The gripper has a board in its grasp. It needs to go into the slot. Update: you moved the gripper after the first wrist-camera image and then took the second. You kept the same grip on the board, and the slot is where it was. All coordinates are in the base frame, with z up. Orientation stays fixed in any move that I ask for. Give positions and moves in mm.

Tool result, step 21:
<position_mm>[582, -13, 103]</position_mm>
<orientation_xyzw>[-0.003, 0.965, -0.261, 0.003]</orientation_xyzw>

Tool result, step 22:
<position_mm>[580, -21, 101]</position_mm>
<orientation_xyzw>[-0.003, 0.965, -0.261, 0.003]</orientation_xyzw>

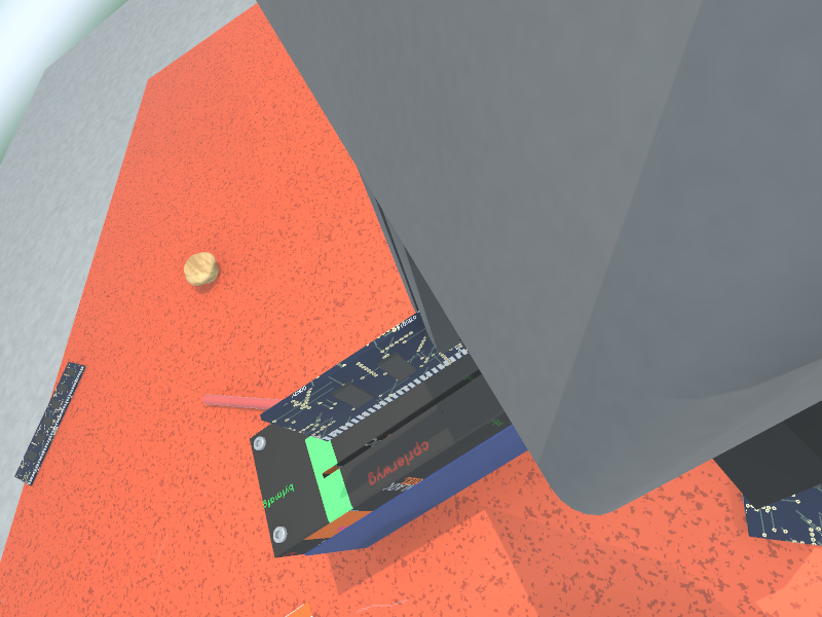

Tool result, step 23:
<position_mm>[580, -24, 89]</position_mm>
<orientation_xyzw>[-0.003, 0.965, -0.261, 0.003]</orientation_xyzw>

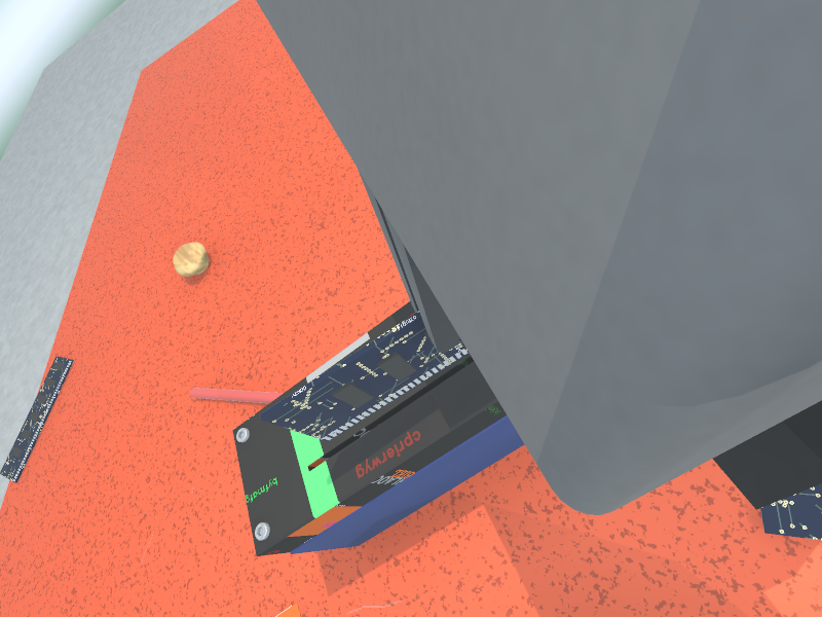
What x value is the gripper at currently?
580 mm

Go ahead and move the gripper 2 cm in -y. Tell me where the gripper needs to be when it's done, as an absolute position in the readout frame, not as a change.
[580, -44, 89]

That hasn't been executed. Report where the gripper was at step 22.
[580, -21, 101]
